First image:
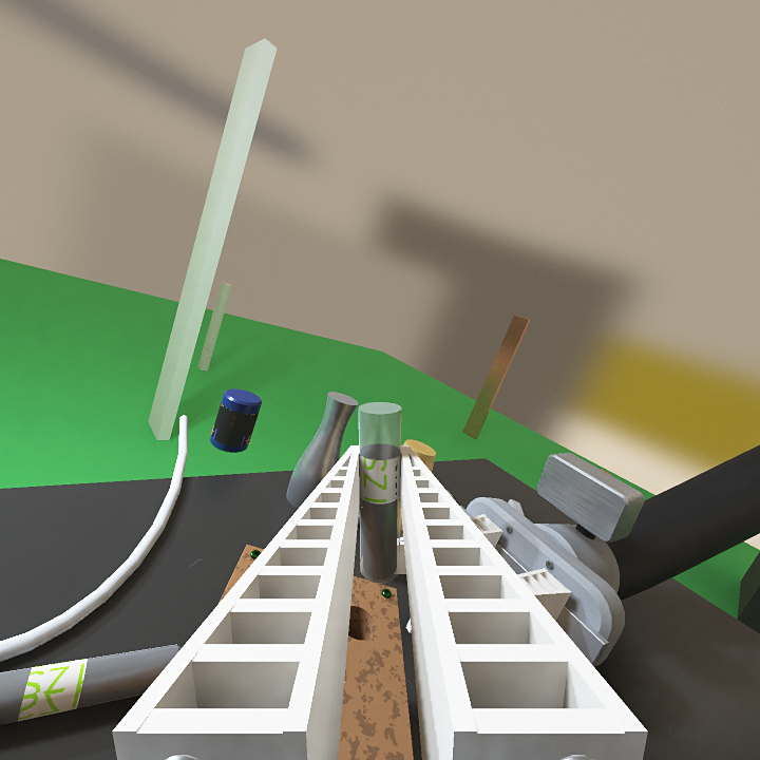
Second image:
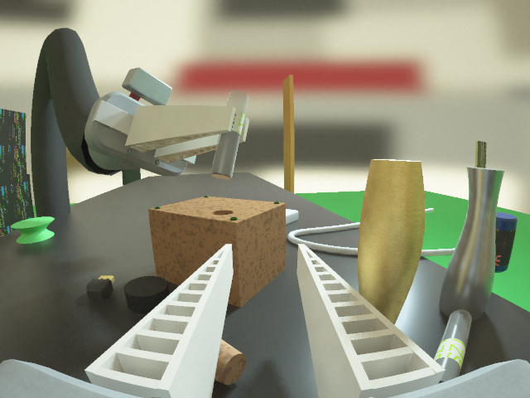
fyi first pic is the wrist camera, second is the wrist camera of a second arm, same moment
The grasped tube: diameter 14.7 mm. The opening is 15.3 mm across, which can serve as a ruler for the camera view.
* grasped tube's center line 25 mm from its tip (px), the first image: [379, 510]
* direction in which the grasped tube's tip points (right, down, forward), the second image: [-0.17, 0.98, -0.14]
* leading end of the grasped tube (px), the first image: [379, 570]
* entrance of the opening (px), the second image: [222, 212]
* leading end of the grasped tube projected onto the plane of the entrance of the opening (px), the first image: [357, 622]
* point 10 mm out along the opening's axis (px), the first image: [366, 601]
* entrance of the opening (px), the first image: [357, 622]
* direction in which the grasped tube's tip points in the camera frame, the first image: [0.00, 0.98, 0.21]
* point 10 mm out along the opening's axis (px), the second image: [222, 198]
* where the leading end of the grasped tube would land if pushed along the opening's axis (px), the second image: [222, 212]
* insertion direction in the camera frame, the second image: [0.01, 0.99, 0.17]
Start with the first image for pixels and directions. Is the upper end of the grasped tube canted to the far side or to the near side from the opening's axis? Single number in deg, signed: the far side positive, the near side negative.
-6
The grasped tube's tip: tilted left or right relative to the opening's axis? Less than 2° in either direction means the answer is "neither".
right
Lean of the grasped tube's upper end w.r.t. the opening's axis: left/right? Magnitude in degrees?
20° left
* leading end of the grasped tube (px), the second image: [220, 176]
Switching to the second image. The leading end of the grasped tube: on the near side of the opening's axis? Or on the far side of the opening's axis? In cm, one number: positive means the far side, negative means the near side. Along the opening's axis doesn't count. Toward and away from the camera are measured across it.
0.00
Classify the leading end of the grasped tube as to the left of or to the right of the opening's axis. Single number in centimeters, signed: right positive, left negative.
-0.02
